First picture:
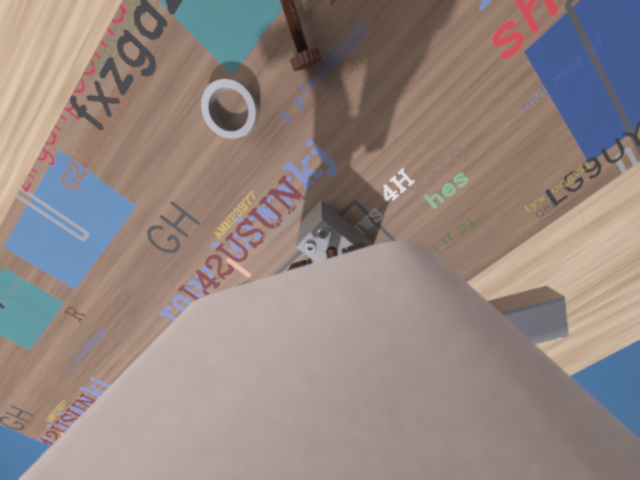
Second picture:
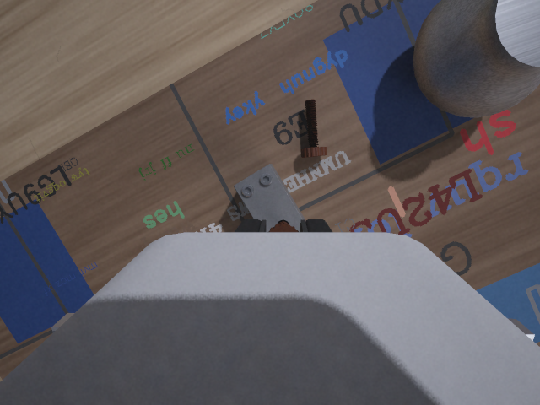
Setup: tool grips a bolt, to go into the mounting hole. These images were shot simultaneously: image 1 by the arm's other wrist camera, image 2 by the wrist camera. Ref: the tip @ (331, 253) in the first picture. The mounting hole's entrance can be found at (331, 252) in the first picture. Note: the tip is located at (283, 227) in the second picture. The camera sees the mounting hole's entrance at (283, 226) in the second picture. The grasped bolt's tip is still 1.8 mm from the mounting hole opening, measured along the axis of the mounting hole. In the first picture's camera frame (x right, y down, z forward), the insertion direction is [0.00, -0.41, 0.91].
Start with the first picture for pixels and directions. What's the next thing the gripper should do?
It's lined up and straight, so guide it straight in.
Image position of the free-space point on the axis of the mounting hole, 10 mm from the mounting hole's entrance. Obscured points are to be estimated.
(332, 261)
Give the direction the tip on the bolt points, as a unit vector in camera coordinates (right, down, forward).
[0.00, -0.41, 0.91]
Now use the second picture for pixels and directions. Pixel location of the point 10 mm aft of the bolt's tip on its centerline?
(283, 232)
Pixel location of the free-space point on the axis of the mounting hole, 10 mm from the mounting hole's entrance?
(283, 231)
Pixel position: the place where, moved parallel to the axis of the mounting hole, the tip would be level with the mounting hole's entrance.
(283, 226)
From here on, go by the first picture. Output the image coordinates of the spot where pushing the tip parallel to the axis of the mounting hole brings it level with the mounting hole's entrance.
(331, 252)
